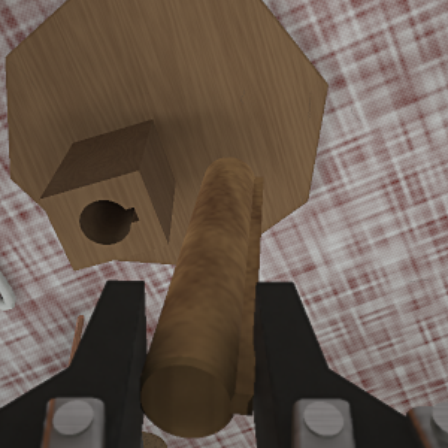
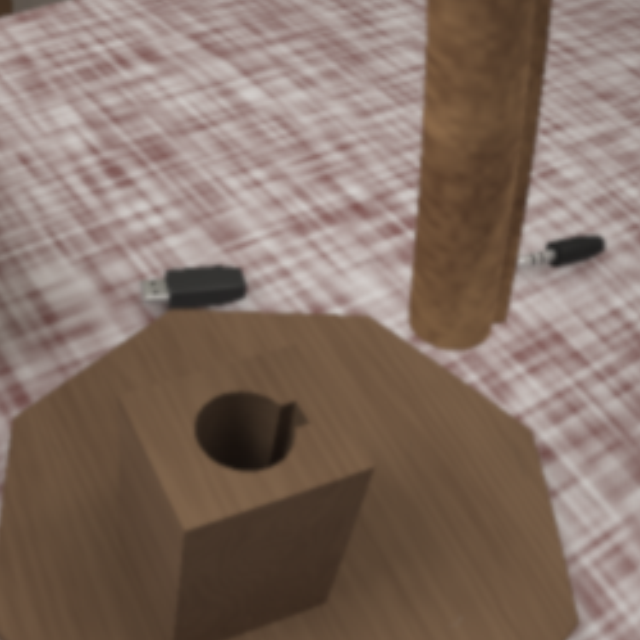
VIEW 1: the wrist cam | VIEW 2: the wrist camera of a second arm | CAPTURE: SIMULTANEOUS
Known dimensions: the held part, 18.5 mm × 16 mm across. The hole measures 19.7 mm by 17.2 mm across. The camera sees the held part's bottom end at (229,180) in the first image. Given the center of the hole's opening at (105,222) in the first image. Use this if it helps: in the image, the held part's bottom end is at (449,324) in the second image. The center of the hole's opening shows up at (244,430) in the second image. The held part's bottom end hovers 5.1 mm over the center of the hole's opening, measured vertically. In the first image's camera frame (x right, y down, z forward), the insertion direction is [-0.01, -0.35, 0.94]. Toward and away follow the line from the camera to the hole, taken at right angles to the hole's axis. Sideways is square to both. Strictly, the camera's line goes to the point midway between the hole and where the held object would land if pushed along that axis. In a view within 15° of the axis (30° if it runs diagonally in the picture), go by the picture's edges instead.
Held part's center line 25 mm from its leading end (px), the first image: (222,217)
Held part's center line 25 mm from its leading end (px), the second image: (463,213)
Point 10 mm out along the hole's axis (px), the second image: (250,391)
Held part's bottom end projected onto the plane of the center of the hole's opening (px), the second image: (443,343)
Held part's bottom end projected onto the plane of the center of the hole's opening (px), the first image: (228,172)
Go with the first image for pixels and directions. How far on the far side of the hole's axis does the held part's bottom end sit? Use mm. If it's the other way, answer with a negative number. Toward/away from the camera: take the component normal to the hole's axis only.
-24.2
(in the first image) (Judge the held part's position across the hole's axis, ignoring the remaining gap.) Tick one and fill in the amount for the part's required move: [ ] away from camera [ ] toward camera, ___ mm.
Away from camera, 24.2 mm
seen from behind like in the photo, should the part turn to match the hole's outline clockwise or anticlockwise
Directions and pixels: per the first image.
anticlockwise
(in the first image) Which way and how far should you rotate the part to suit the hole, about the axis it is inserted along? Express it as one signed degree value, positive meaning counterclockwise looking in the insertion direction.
+18°
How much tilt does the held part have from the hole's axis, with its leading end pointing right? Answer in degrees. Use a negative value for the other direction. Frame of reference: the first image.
8
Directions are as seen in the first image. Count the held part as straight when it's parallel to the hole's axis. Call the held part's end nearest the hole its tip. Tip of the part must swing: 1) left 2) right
1
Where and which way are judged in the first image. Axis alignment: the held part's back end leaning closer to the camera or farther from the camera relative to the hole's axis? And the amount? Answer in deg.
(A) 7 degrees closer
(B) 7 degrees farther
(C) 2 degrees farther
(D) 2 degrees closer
D
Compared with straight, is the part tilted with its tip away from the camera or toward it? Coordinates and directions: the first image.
It's tilted with its tip away from the camera.
